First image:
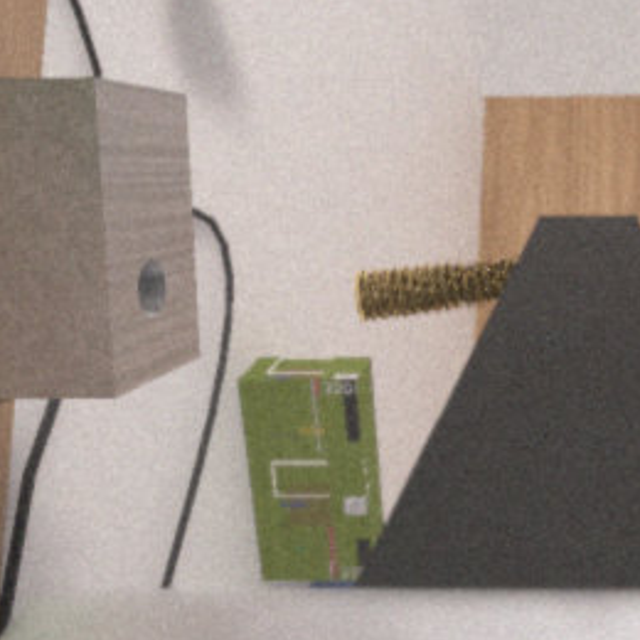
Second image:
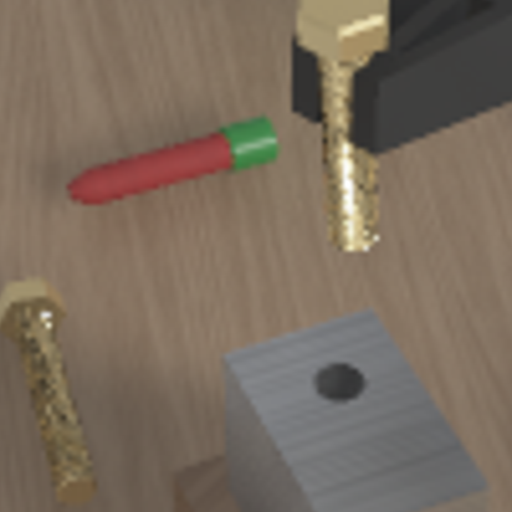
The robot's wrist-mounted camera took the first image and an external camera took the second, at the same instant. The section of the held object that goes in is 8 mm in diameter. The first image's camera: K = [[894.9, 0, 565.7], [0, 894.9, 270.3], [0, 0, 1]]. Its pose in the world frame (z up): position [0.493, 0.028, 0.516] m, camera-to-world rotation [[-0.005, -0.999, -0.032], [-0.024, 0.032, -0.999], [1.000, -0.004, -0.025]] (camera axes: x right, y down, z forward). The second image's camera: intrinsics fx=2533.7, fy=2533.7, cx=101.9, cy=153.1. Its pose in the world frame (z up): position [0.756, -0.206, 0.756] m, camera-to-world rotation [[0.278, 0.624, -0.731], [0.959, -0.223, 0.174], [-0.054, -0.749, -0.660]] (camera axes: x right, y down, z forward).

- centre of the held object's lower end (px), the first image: [359, 296]
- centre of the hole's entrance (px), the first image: [152, 288]
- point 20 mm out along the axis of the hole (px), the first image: [284, 288]
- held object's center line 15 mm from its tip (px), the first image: [461, 285]
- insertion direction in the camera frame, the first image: [-1.00, 0.00, 0.02]
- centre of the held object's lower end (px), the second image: [352, 234]
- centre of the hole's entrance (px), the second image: [339, 382]
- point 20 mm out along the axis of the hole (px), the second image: [340, 296]
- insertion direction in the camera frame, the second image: [0.05, 0.75, 0.66]
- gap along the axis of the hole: 31.7 mm
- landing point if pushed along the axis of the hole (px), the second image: [350, 374]
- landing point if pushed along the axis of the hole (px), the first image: [145, 297]
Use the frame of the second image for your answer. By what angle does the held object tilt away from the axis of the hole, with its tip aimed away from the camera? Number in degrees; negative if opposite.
7.4
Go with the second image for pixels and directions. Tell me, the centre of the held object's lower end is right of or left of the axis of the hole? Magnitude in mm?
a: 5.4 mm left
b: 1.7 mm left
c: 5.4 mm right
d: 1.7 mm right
d
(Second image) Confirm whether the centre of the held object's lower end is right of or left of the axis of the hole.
right
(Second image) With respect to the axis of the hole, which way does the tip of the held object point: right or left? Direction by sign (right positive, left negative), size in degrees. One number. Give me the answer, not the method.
1.9
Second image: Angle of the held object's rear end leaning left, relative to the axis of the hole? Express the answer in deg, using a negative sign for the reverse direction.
1.9
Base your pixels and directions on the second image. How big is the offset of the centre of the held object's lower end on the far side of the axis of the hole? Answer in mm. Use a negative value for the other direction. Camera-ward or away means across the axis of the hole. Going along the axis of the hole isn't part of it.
2.0
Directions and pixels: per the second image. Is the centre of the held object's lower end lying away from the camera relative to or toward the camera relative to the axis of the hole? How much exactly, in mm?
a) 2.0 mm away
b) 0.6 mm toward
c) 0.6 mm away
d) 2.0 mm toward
a
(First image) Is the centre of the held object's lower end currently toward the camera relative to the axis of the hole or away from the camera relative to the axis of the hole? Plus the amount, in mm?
toward, 2.2 mm
